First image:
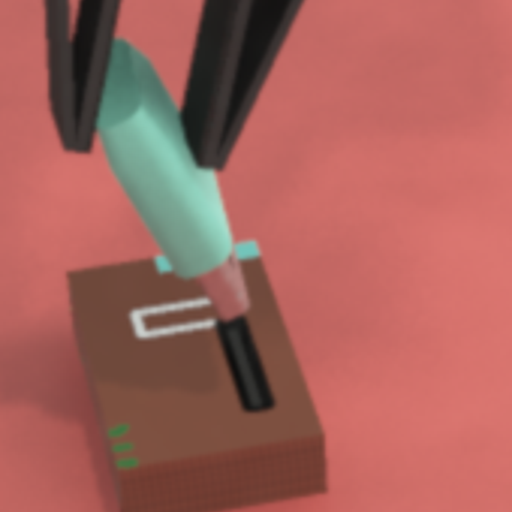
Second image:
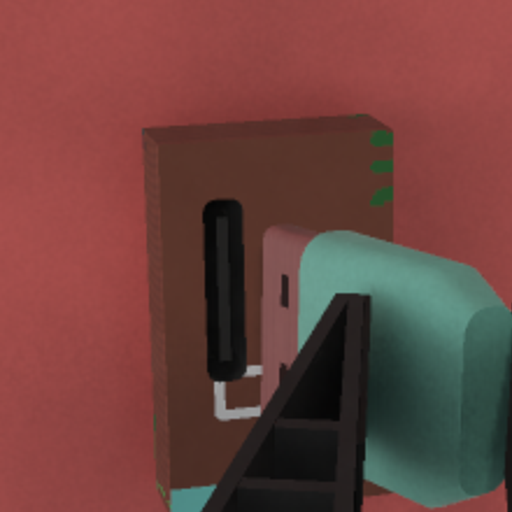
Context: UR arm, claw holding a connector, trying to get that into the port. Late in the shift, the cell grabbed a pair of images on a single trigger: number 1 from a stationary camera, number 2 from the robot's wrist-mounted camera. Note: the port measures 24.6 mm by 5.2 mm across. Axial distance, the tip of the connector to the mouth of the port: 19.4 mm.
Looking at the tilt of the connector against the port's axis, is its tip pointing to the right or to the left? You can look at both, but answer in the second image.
Left
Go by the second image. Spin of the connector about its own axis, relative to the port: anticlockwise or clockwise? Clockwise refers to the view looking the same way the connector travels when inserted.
Clockwise
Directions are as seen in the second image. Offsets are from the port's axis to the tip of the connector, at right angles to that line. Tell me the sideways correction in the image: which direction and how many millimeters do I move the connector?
Left, 2 mm
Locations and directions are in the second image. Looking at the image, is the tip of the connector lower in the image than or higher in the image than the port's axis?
Higher
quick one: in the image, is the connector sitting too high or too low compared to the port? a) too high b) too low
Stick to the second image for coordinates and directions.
a
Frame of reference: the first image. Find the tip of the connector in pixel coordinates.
[223, 266]
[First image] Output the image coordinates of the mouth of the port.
[244, 362]
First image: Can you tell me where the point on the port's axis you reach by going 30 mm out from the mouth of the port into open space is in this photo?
[232, 200]
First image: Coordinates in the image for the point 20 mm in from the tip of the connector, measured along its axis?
[165, 171]
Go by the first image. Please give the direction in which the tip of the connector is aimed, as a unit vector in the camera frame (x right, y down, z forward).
[0.40, 0.65, 0.64]
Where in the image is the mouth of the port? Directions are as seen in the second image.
[225, 291]
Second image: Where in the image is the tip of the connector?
[277, 323]
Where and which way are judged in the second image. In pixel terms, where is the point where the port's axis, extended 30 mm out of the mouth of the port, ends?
[280, 362]
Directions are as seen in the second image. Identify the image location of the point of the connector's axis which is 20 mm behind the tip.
[381, 362]
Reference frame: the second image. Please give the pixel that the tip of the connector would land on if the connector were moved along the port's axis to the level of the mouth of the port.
[242, 280]
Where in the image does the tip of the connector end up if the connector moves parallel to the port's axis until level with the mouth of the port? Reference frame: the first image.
[231, 370]
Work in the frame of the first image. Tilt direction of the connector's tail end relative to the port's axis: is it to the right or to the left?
Left
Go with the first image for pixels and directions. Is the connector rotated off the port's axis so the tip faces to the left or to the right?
Right
